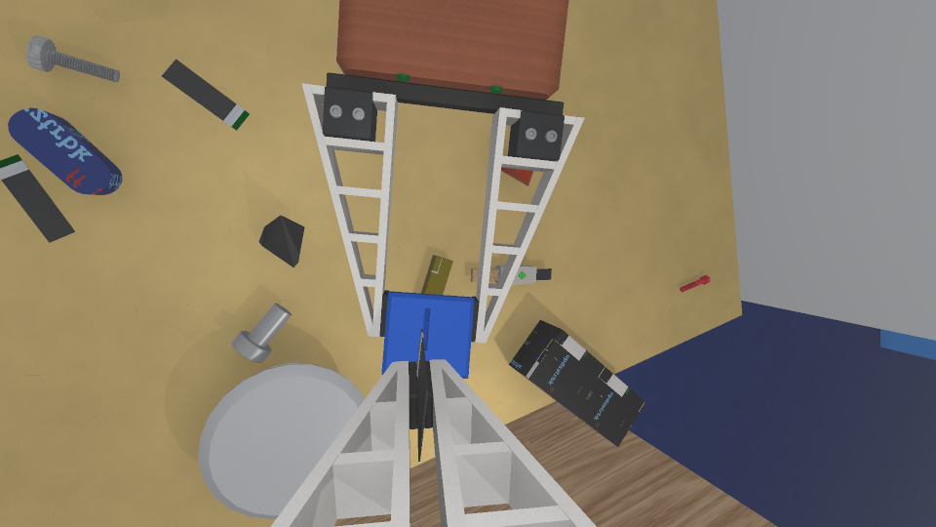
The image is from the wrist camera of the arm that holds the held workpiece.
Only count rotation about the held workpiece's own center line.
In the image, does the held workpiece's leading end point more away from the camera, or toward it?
Away
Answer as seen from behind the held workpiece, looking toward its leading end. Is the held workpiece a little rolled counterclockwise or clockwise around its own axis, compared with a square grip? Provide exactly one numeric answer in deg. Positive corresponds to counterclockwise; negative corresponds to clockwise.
-7.1
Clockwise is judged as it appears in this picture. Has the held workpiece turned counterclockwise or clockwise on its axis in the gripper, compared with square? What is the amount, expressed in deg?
Clockwise, 7.1 degrees
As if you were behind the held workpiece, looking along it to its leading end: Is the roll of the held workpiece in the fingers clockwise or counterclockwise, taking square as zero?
Clockwise
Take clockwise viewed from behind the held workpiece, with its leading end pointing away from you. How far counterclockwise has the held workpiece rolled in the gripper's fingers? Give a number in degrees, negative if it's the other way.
-7.1
